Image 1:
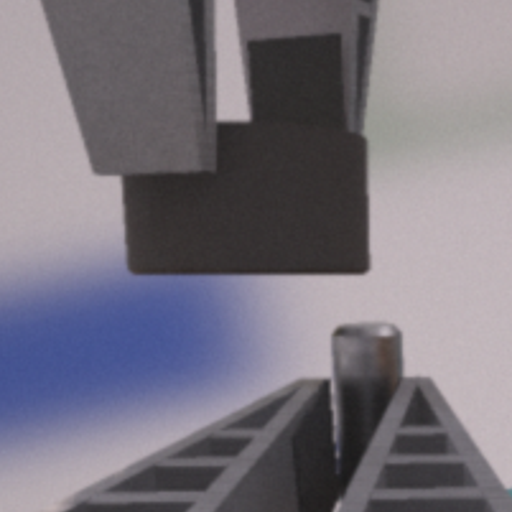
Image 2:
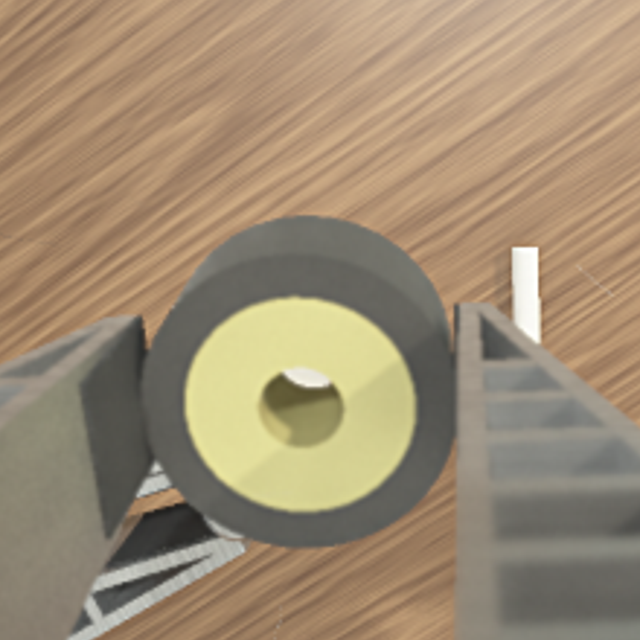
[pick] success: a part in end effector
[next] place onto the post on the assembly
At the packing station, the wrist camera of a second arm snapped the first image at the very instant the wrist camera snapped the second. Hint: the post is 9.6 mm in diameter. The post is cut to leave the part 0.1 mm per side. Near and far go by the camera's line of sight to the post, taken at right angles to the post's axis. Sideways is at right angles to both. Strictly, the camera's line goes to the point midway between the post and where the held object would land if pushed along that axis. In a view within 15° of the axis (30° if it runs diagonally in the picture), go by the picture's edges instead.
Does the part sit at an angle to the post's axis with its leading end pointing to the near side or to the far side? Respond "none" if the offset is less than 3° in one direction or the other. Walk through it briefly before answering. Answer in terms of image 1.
If it were straight, the part would be seen about 88° from end-on
It's seen about 90° from end-on
Its back end leans 90 - 88 = 2° to the far side, so its leading end points to the near side
Final answer: none

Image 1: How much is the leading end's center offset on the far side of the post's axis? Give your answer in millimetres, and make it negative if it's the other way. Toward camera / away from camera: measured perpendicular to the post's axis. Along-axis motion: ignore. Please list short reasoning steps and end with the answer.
Image 1: leading end at (252, 274), post at (366, 324)
Image 2: leading end at (313, 351), post at (235, 515)
Let g be the gap along the axis, d the offset away from image 1's camera, and s the offset to the right in image 1
s ≈ -15.6 mm
In image 1 it looks 8.2 mm out along the axis: 1.0 g + 0.09 d + 0.01 s = 8.2
In image 2 it looks -23.3 mm out along the axis: 0.48 g - 0.72 d + 0.5 s = -23.3
Solving: g = 6.1 mm, d = 25.6 mm
Final answer: 25.6

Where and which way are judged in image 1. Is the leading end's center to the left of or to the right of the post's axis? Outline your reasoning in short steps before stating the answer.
Leading end at (252, 274), post at (366, 324)
Gap along the axis ≈ 6.0 mm
Pushed straight on, it lands at (254, 313)
Its miss has a component of 109.9 px left
Scale that way ≈ 7.02 px/mm
Offset = 109.9 / 7.02 = 15.7 mm
Final answer: left
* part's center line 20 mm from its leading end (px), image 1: (246, 139)
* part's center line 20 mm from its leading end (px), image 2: (301, 407)
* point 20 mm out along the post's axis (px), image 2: (207, 585)
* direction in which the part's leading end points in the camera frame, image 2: [-0.05, -0.39, 0.92]
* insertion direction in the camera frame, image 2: [-0.01, -0.39, 0.92]
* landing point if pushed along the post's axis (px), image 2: (318, 337)

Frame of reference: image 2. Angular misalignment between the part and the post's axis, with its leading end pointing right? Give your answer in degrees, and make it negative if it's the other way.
-2

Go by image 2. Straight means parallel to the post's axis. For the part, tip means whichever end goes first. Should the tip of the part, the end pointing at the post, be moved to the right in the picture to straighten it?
Yes
